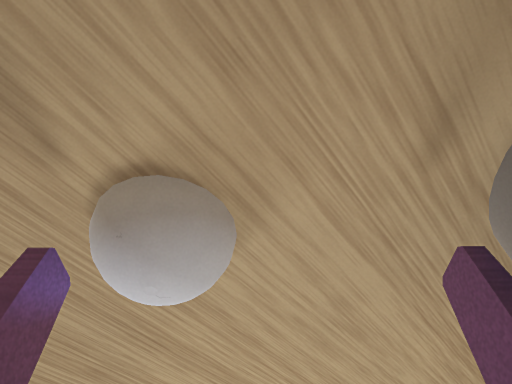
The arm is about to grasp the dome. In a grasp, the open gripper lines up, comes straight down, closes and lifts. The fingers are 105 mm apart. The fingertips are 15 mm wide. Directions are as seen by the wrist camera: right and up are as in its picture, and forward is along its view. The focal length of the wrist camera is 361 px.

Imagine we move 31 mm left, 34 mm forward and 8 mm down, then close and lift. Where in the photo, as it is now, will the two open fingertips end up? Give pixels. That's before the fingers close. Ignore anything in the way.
(27, 266) and (314, 265)

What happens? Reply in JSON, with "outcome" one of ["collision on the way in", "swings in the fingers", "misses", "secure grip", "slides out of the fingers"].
{"outcome": "secure grip"}
